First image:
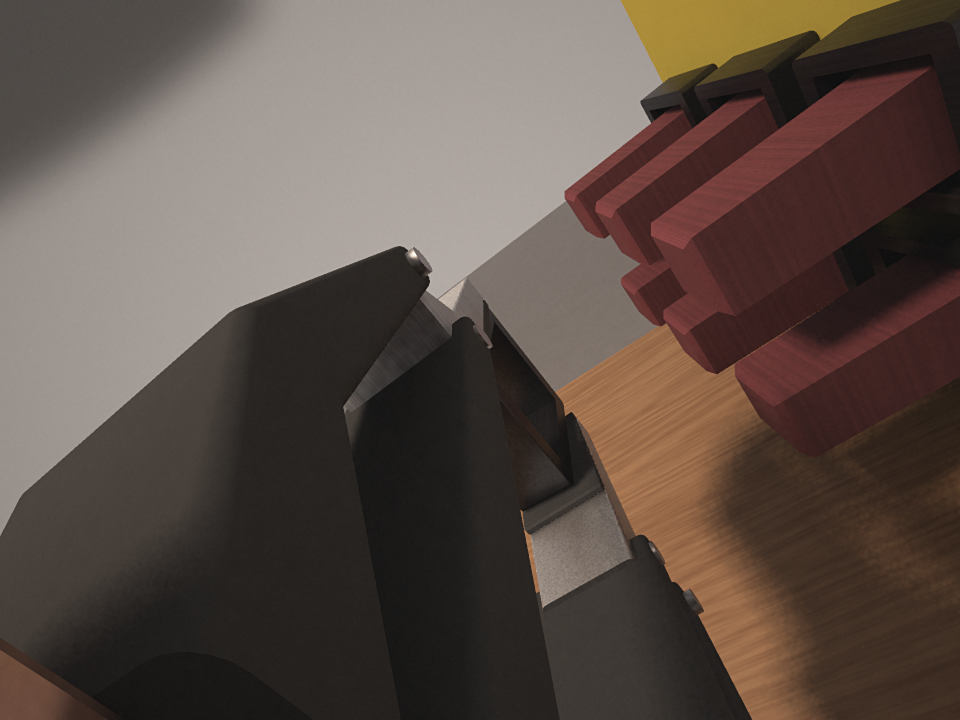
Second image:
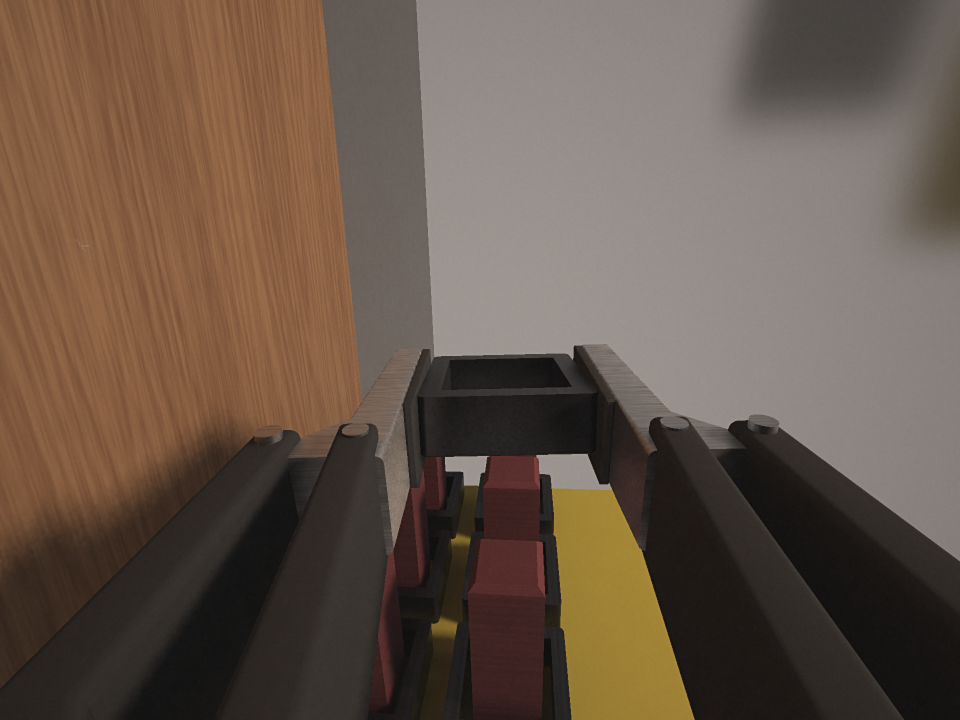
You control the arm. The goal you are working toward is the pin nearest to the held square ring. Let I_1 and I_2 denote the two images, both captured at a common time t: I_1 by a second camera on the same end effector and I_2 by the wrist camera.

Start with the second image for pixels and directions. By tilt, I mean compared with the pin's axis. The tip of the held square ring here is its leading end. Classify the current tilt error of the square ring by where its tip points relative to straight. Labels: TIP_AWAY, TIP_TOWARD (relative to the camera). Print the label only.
TIP_TOWARD
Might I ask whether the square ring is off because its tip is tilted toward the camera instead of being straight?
Yes
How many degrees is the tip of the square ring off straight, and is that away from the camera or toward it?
7°, toward the camera
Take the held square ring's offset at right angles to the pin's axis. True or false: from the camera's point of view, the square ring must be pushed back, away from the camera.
True
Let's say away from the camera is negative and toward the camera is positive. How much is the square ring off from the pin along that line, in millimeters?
+0.7 mm
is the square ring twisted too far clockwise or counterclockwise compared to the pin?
counterclockwise
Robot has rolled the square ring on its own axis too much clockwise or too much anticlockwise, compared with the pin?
anticlockwise
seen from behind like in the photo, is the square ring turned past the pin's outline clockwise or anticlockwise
anticlockwise
